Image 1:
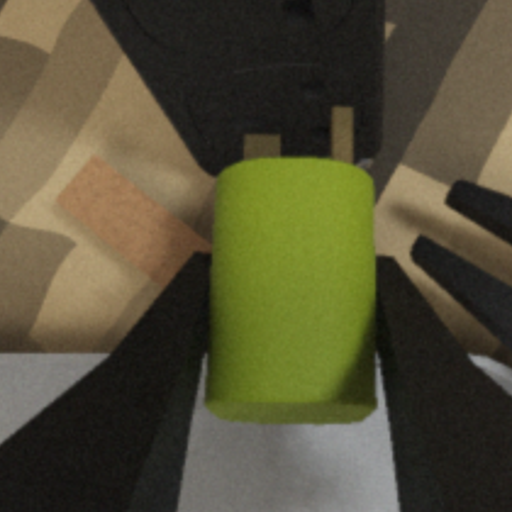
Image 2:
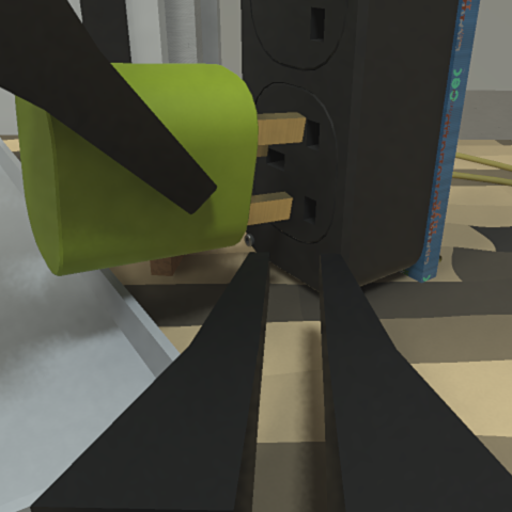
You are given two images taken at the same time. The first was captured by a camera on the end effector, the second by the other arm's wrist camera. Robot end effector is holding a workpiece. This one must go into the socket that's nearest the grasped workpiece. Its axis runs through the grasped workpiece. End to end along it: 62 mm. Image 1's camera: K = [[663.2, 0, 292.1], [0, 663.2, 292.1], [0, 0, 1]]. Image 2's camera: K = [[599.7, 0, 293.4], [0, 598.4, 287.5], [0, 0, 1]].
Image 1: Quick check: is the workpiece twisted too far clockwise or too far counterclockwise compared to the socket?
clockwise
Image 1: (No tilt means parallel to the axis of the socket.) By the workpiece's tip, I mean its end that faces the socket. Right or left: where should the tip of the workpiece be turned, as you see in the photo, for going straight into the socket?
left
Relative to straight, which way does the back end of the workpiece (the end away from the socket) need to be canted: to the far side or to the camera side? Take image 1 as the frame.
Far side
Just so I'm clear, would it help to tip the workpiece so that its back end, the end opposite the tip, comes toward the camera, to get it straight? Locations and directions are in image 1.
No
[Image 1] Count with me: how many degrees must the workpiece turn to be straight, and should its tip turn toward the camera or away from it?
3.5 degrees, toward the camera.
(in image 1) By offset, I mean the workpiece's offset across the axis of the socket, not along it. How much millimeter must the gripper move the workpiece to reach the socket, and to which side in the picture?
3.7 mm to the left
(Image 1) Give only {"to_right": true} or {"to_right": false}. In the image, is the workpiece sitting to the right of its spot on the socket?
{"to_right": true}
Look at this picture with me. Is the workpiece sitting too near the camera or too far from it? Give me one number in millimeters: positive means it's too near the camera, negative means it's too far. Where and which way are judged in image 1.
+6.4 mm
